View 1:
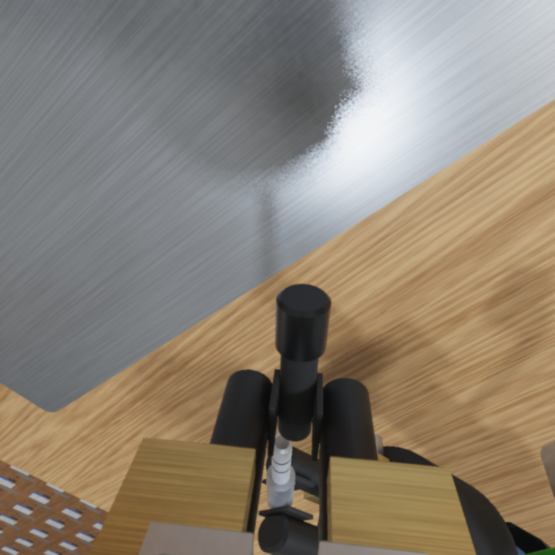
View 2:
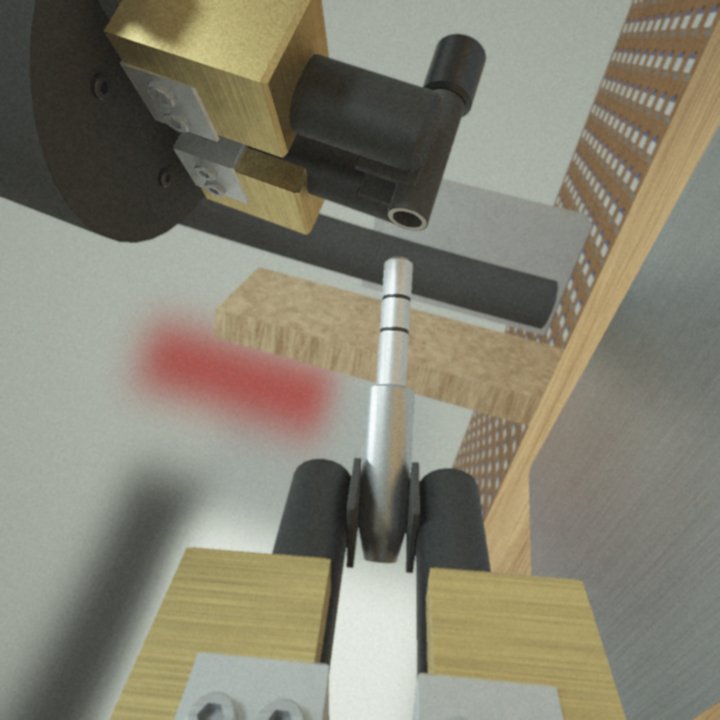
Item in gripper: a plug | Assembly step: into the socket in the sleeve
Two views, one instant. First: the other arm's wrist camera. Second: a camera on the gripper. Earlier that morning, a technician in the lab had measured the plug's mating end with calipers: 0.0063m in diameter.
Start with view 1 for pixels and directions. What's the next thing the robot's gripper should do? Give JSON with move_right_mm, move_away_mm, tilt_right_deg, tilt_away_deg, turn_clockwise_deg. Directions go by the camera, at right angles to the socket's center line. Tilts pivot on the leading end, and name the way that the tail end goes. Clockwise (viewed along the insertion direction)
{"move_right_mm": 3.4, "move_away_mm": -0.8, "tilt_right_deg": 0, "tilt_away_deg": -13, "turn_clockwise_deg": 0}
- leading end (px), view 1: x=282, y=442
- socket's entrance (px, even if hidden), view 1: x=294, y=427
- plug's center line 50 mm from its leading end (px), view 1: x=280, y=493
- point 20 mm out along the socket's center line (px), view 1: x=291, y=467
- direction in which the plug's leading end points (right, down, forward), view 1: [0.01, -0.69, -0.73]
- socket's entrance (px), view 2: x=407, y=219
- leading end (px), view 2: x=398, y=260
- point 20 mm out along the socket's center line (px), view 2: x=381, y=300
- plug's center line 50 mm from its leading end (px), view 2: x=384, y=485
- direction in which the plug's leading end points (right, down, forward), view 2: [0.07, -0.97, 0.22]
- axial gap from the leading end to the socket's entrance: 9 mm
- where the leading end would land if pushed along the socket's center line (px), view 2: x=409, y=227
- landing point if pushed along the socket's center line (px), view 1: x=283, y=423
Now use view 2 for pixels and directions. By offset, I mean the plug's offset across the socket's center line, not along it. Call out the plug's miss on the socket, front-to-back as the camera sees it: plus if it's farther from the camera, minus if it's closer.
+3 mm
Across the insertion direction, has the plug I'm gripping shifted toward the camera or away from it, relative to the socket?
It has shifted away from the camera.
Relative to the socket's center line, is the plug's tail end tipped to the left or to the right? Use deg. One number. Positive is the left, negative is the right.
-13
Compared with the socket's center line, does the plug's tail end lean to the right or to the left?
right
